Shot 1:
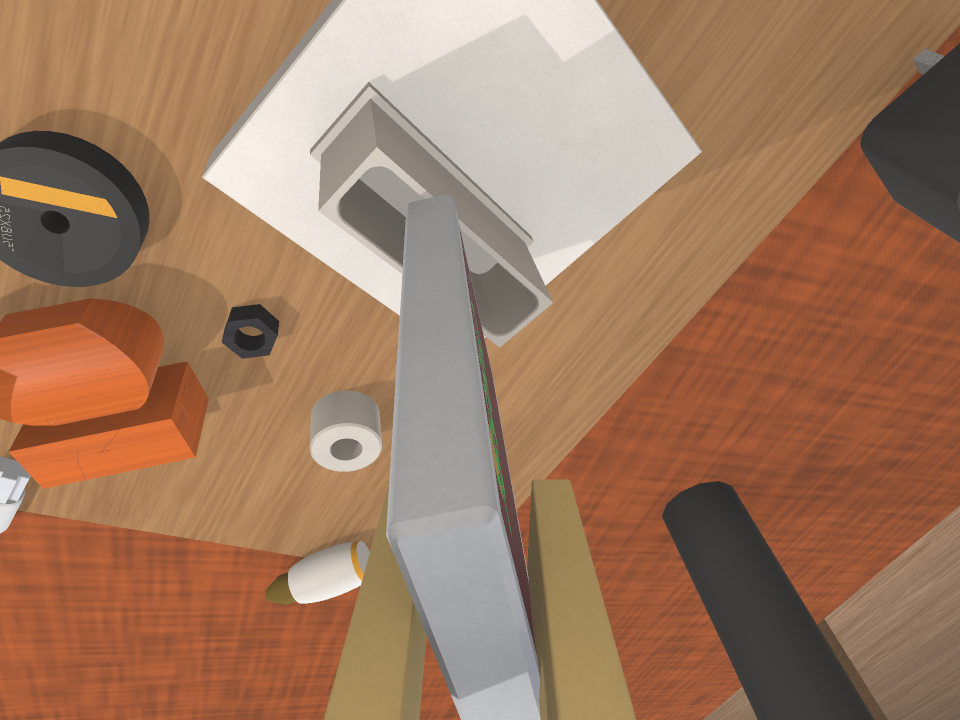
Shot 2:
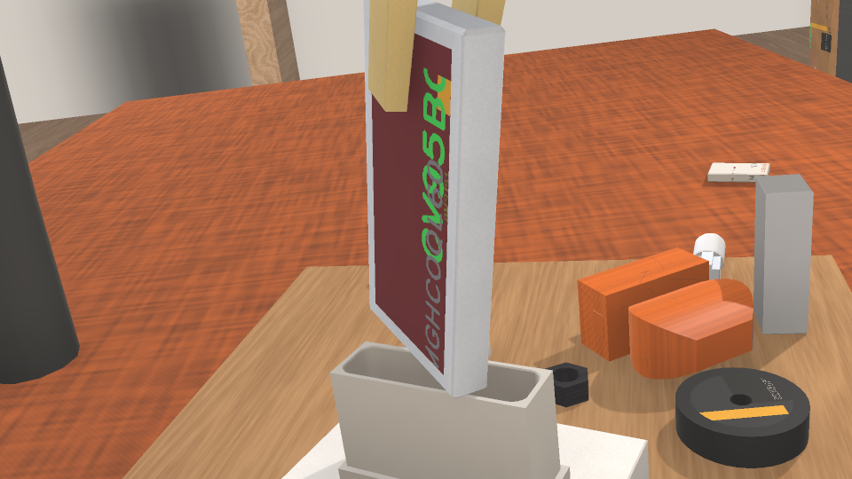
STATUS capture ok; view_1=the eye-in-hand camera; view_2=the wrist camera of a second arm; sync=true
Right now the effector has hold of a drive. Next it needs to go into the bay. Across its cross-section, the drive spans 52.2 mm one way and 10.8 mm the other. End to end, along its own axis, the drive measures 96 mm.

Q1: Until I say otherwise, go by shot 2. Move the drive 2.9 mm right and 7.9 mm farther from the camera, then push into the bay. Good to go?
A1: No. That move goes the wrong way. Tilt the drive's rear end 7 deg left and 6 deg farther from the camera, pivoting on its tip. Turn it 33 deg counterclockwise, as seen from its rear end. Shift the drive 2.9 mm right and 7.9 mm closer to the camera. Then slide it straight in.

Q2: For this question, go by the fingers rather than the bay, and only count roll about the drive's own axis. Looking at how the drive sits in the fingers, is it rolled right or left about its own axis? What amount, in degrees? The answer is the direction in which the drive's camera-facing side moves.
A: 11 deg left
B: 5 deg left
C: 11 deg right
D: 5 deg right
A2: C
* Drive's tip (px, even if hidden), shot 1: (453, 299)
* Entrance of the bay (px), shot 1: (446, 261)
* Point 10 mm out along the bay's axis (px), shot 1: (452, 283)
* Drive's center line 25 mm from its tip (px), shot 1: (458, 352)
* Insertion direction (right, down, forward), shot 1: [-0.18, -0.63, 0.75]
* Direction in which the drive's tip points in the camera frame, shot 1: [-0.08, -0.53, 0.84]
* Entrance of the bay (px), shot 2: (437, 371)
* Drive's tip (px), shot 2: (424, 346)
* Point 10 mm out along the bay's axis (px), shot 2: (433, 340)
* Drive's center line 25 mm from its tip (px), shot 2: (424, 270)
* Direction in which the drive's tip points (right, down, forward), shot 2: [-0.01, 0.89, 0.45]
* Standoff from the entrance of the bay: 4.1 mm
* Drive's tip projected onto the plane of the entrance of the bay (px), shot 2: (425, 359)
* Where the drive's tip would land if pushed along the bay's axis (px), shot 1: (451, 290)

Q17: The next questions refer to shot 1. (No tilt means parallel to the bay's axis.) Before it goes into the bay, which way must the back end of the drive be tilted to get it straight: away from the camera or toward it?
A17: The back end must be tilted 9° away from the camera.
